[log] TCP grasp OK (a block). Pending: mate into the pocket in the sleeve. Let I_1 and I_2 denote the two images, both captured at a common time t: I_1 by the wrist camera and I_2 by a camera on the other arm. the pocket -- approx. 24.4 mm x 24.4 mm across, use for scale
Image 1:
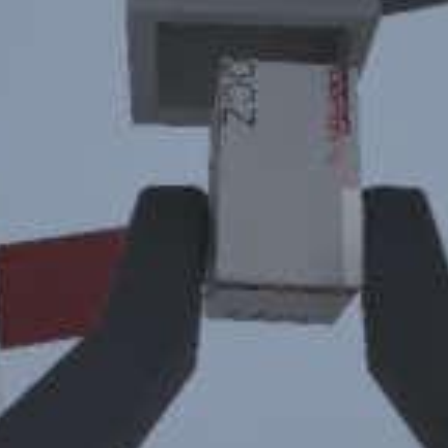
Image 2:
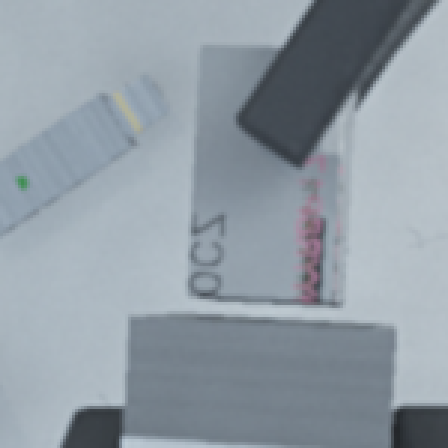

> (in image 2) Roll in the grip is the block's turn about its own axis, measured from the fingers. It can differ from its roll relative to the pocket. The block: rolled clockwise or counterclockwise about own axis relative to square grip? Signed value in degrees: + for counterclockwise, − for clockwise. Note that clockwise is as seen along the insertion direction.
-9
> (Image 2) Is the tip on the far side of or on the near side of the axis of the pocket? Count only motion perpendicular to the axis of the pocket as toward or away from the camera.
Near side
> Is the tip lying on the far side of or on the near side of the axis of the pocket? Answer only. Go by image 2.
Near side
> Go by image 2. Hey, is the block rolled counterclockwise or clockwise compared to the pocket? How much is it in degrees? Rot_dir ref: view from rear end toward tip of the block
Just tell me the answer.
3° clockwise
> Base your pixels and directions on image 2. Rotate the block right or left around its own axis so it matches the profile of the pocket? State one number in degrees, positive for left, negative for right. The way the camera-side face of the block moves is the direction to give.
-3
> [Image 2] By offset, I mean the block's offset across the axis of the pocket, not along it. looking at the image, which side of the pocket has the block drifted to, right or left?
left
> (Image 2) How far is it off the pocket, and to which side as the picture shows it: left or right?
0.8 mm to the left
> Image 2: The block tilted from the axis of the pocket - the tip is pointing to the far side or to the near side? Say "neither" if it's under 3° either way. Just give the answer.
neither
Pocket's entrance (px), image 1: [245, 75]
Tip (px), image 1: [280, 92]
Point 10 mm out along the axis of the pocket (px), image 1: [246, 141]
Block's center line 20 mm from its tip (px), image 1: [280, 228]
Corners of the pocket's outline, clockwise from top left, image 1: [155, 26], [347, 31], [321, 117], [156, 114]
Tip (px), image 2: [269, 302]
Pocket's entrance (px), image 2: [274, 320]
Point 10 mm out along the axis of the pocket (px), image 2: [278, 244]
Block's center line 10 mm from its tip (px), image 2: [273, 223]
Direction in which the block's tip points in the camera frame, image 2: [-0.05, 1.00, 0.03]
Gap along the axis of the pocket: 2.4 mm
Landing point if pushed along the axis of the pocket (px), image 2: [268, 320]
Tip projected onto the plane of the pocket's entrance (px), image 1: [280, 77]
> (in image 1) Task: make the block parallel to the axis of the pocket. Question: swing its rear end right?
Yes
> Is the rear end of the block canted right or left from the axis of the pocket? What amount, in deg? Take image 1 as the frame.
2° left
